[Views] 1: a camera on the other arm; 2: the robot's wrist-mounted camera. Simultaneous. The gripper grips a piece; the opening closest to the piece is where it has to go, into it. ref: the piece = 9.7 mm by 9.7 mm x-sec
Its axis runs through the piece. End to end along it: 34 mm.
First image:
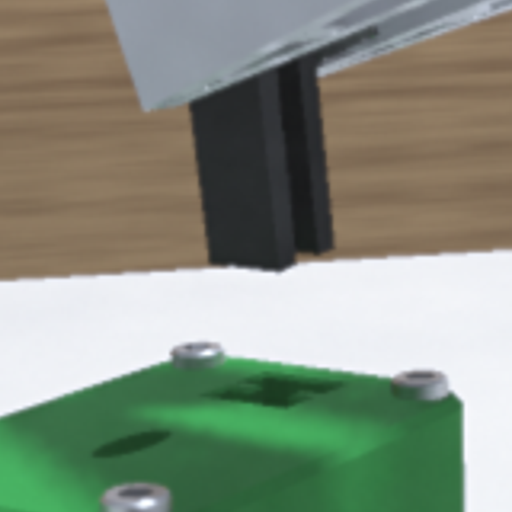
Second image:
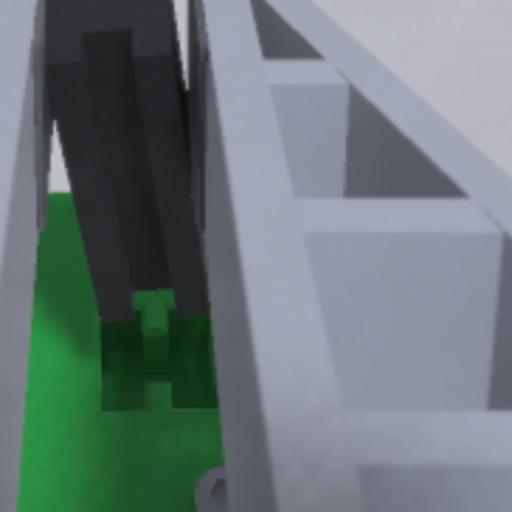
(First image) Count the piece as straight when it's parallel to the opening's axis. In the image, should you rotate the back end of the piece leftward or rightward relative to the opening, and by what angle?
Rightward, 3°
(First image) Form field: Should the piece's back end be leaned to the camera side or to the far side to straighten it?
The back end should be leaned 5° to the far side.
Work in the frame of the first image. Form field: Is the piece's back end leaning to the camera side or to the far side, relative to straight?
The back end leans 5° to the camera side.
